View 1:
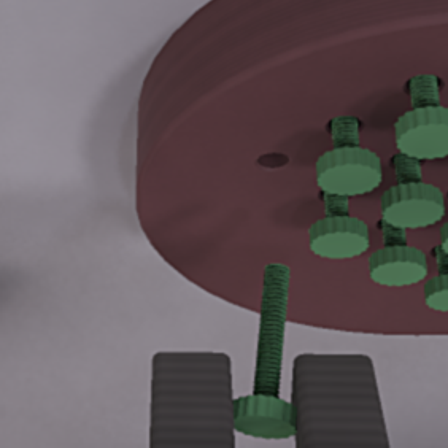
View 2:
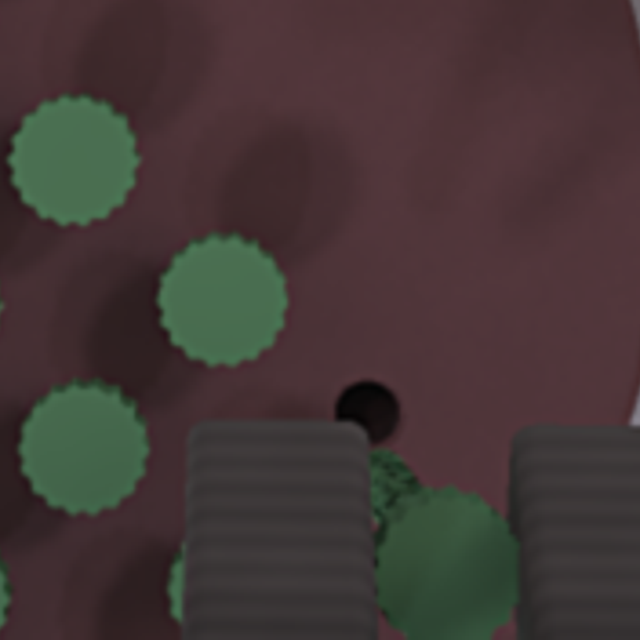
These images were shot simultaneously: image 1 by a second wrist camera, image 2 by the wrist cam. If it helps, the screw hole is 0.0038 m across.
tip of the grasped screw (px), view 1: (277, 268)
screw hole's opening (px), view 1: (273, 162)
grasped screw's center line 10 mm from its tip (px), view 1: (269, 350)
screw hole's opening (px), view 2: (367, 414)
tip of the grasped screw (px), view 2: (380, 476)
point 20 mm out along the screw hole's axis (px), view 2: (384, 502)
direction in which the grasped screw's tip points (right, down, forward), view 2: [-0.09, 0.01, 1.00]
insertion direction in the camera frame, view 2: [0.04, 0.01, 1.00]
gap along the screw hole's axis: 14.3 mm
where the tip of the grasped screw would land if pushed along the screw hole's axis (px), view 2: (368, 416)
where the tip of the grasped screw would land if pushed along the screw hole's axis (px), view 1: (272, 162)

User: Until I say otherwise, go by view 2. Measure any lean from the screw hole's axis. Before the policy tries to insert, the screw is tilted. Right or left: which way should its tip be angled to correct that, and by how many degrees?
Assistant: Right, 7 degrees

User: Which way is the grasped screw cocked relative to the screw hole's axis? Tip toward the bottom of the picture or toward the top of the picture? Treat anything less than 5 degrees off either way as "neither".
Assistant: neither
